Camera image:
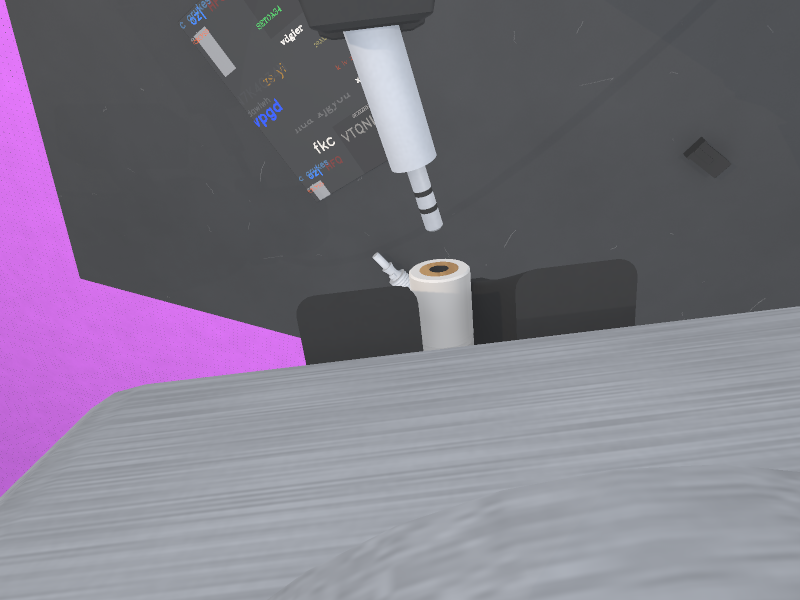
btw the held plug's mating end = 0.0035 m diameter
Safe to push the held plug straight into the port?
Not yet. Swing the held plug's back end 12 deg right and 10 deg away from the camera, pivoting on its tip. Then push it straight in.
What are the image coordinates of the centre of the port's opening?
(438, 268)
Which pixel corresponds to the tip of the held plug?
(435, 228)
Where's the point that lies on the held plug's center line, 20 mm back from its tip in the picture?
(403, 129)
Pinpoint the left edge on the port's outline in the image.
(429, 269)
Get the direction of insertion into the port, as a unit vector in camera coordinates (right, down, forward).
[0.11, 0.90, 0.41]
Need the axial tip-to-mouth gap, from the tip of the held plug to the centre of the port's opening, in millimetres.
9
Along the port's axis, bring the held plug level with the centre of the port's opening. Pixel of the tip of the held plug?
(438, 268)
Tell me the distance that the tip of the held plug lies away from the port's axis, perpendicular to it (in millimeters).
0
